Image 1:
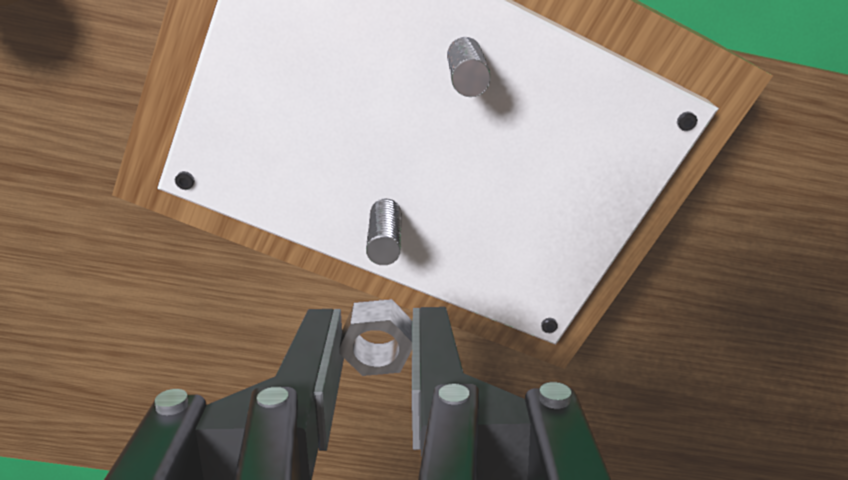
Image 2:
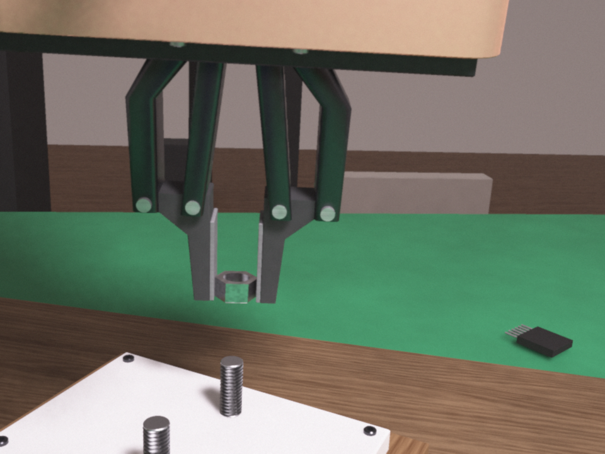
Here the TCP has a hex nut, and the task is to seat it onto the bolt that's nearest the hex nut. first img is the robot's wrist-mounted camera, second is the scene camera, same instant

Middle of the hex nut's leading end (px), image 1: x=378, y=326
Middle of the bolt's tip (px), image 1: x=383, y=251
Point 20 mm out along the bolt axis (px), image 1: x=379, y=300
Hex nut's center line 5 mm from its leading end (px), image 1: x=376, y=342
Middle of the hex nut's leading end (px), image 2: x=235, y=296
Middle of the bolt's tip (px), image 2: x=231, y=360
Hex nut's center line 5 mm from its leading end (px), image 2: x=236, y=282
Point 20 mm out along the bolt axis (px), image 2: x=233, y=307
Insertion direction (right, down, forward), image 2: [-0.05, 0.95, 0.30]
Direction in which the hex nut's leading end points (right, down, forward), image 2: [-0.08, 0.96, 0.27]
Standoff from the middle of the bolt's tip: 22 mm
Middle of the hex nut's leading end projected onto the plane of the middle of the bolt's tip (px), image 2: x=233, y=354
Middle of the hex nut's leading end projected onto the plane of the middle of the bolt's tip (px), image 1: x=382, y=270
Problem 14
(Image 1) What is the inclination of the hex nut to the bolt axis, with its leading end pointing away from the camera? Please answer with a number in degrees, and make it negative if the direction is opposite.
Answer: -2
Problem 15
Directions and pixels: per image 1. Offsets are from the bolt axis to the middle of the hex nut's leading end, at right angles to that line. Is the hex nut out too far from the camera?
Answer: Yes
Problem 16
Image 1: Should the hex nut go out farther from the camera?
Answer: No
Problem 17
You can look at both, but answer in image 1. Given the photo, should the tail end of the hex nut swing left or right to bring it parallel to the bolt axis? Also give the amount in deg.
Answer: 1° right
